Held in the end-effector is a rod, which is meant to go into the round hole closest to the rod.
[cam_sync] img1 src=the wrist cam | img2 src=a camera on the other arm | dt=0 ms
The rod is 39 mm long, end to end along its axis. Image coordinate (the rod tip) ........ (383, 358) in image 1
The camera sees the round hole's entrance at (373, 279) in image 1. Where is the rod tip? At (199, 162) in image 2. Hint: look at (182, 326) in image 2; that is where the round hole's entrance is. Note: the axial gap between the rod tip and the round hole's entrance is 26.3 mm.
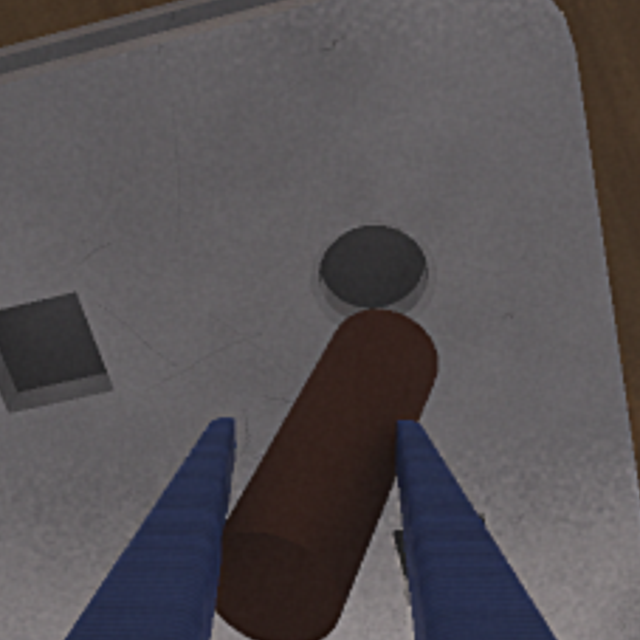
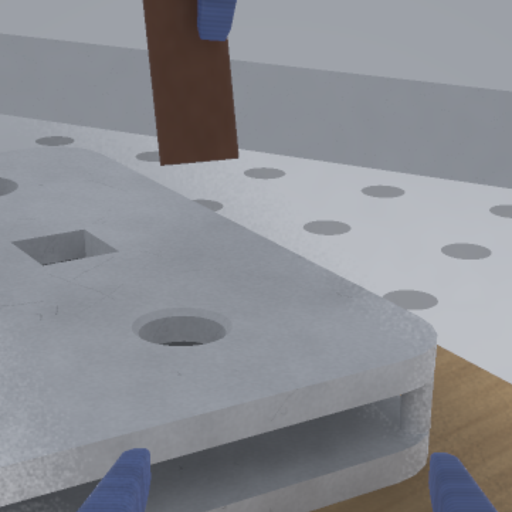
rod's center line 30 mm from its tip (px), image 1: (302, 525)
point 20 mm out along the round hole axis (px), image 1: (380, 355)
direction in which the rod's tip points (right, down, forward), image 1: [0.30, -0.50, 0.81]
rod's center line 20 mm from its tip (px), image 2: (185, 24)
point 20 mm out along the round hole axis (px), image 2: (180, 204)
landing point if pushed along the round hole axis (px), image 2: (201, 323)
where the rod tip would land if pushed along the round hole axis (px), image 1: (374, 256)
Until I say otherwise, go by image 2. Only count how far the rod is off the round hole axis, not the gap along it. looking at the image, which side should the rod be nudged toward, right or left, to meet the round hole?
left
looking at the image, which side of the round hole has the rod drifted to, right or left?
right
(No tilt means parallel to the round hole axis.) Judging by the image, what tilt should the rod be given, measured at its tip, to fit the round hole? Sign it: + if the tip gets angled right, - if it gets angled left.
-5°
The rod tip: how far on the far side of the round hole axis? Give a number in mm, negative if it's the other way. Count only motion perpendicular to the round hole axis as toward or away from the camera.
+0.9
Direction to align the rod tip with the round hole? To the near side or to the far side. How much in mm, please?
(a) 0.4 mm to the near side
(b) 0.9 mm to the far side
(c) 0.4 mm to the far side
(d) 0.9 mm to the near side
d
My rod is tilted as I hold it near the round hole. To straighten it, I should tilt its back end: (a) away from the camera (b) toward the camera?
b
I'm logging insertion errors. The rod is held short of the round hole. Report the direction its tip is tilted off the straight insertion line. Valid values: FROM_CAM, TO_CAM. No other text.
TO_CAM
